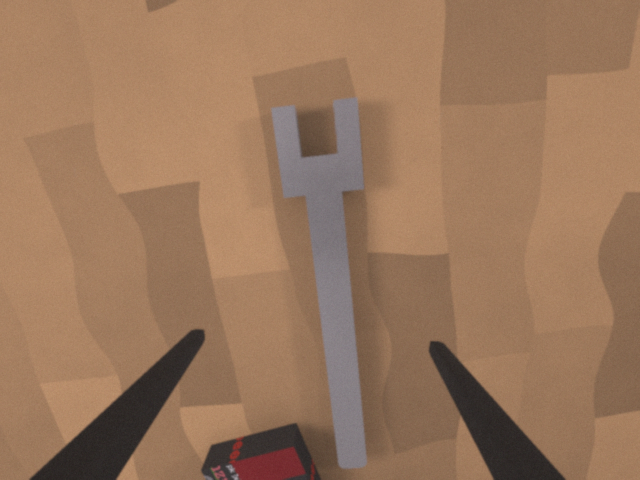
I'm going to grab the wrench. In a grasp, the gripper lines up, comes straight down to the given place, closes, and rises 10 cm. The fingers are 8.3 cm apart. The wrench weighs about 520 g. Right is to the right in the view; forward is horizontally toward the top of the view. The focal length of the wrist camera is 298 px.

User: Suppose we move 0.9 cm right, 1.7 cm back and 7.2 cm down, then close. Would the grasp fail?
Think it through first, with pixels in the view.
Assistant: Open fingertips: (267, 293) and (402, 300)
Their height above the table: 0.8 cm
Way in: clear.
The fingers overlap it by 0.4 cm from their tips.
Width at the pads: 2.0 cm
Once gripped, the pads press on it about 10° from head-on.
Weight: about 520 g
Center of mass: (334, 294), 0.1 cm horizontally from the middle of where it's gripped
The pads can hold that.
Answer: No.

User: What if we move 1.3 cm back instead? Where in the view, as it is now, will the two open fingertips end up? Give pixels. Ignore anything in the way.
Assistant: (208, 364) and (426, 375)

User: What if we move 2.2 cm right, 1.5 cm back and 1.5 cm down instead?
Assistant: (271, 346) and (464, 356)

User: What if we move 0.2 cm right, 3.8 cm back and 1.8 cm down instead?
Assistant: (231, 386) and (412, 395)

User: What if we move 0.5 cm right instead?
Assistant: (217, 335) and (442, 346)

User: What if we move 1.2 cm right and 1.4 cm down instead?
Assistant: (246, 316) and (446, 326)

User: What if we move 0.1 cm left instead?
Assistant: (202, 335) and (426, 346)

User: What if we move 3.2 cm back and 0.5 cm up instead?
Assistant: (208, 417) and (425, 428)

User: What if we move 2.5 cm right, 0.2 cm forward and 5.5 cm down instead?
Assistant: (288, 275) and (441, 283)
